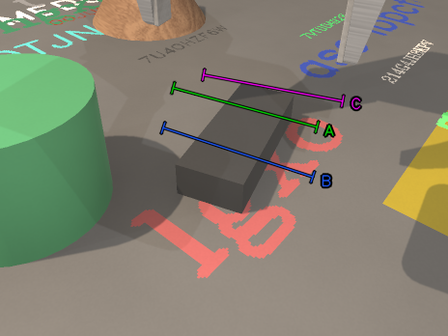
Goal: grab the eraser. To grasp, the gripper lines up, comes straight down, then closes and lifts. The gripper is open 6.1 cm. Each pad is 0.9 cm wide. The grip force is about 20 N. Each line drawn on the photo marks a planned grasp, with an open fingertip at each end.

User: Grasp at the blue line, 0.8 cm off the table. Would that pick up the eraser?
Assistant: Yes.
